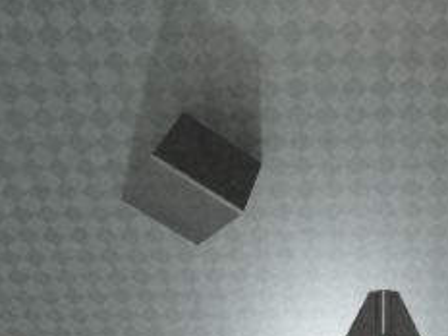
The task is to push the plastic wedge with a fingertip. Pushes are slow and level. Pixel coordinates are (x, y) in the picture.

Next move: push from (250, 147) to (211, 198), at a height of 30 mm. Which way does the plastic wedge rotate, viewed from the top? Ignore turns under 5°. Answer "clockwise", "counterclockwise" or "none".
clockwise
